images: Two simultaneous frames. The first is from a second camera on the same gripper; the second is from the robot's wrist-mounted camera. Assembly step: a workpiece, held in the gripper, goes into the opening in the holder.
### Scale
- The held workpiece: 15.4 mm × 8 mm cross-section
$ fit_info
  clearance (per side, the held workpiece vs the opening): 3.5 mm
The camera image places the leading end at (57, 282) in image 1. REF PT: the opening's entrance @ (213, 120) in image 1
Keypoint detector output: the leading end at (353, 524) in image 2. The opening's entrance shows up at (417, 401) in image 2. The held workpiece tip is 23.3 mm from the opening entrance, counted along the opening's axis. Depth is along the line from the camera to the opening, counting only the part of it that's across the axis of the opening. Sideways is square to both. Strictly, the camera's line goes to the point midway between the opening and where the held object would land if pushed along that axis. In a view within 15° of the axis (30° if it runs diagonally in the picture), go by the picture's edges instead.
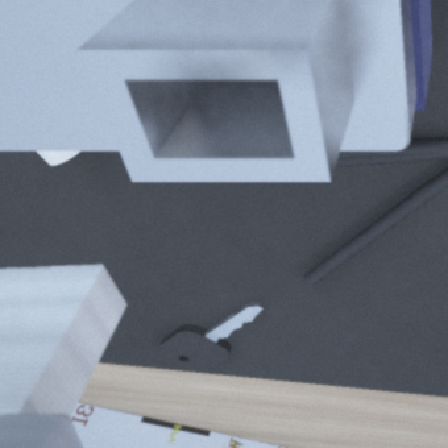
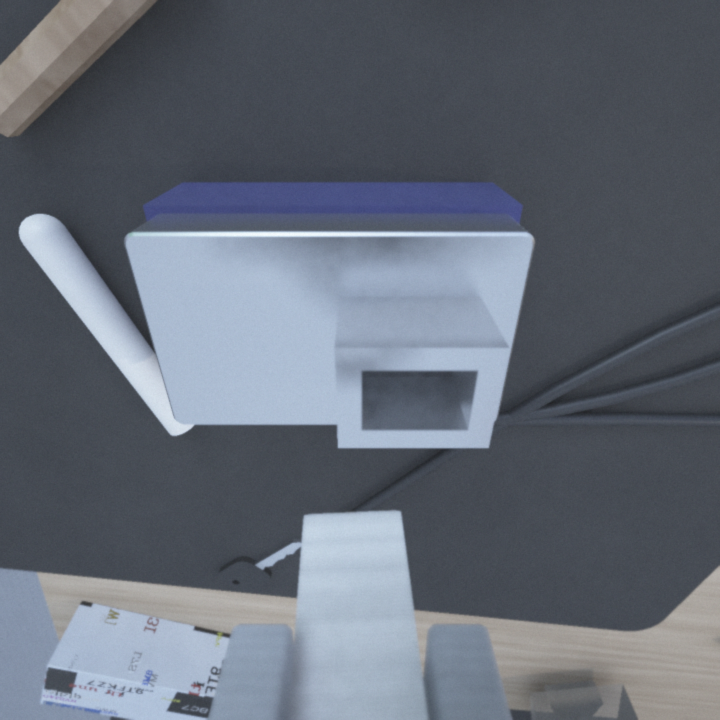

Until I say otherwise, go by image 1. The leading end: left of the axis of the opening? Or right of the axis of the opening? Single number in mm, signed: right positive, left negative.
-5.2
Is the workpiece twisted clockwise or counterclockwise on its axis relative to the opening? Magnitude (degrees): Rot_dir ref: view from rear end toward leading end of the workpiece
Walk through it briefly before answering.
Across its leading end, its midline runs from (1, 284) to (111, 280)
Matched to the opening, that would run from (1, 284) to (112, 280)
So it's rolled about 1° counterclockwise
So: Counterclockwise, 1 deg
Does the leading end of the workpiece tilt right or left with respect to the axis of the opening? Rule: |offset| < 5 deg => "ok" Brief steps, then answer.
Leading end at (57, 282)
10 mm back along its center line: (7, 360)
If it were straight, that would be at (2, 358)
The difference has a component of 5.5 px right
At about 9.95 px/mm, that's 5.5 / 9.95 = 0.6 mm
Its rear end leans asin(0.6 / 10) = 3° that way, so its leading end points left
So: ok
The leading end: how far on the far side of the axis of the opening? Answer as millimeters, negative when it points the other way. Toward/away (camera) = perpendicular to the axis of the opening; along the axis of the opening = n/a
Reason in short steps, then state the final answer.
Image 1: leading end at (57, 282), opening at (213, 120)
Image 2: leading end at (353, 524), opening at (417, 401)
Let g be the gap along the axis, d the offset away from image 1's camera, and s the offset to the right in image 1
s ≈ -5.2 mm
In image 1 it looks 25.9 mm out along the axis: 0.69 g + 0.72 d + 0.03 s = 25.9
In image 2 it looks -14.0 mm across the axis (right is positive): -0.77 d + 0.64 s = -14.0
Solving: g = 23.3 mm, d = 13.9 mm
So: +13.9
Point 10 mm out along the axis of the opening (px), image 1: (186, 165)
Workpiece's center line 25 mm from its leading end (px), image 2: (358, 706)
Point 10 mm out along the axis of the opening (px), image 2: (423, 435)
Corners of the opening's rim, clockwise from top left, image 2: (361, 370), (478, 370), (468, 430), (361, 430)
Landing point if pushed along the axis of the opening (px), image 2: (354, 430)
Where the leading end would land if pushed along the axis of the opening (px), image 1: (145, 159)
